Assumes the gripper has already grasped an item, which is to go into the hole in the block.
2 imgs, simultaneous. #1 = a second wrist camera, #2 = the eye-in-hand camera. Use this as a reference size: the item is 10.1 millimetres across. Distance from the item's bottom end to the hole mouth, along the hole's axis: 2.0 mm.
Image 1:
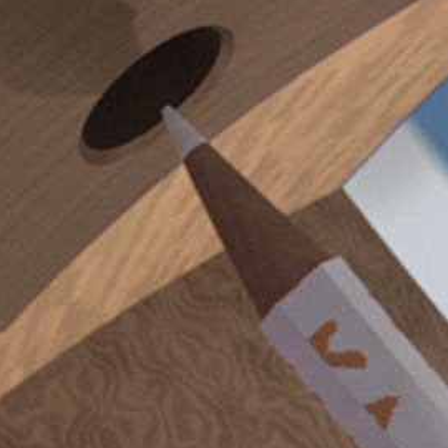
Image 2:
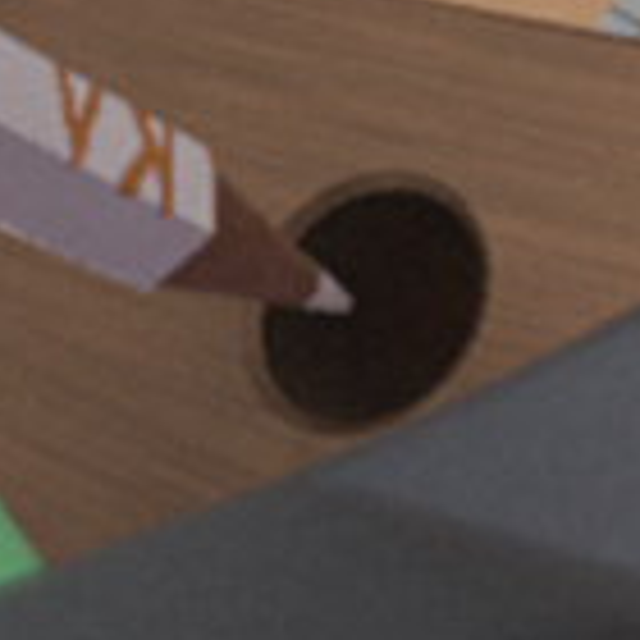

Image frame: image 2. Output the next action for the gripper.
It's lined up and straight, so guide it straight in.

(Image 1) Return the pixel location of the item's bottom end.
(165, 109)

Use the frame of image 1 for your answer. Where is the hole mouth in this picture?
(157, 96)

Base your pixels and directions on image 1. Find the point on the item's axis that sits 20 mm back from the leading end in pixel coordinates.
(280, 266)

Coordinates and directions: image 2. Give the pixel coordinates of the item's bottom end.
(344, 304)

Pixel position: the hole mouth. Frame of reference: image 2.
(361, 301)

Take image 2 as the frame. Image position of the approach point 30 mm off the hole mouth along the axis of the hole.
(102, 175)

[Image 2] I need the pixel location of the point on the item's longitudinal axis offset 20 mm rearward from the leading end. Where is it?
(177, 224)

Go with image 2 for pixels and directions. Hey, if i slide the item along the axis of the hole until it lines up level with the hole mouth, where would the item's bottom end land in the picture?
(358, 310)

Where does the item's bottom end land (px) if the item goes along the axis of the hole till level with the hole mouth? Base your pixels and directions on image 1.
(155, 94)

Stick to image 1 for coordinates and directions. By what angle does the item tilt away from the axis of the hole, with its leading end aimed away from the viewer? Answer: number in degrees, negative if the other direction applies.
0
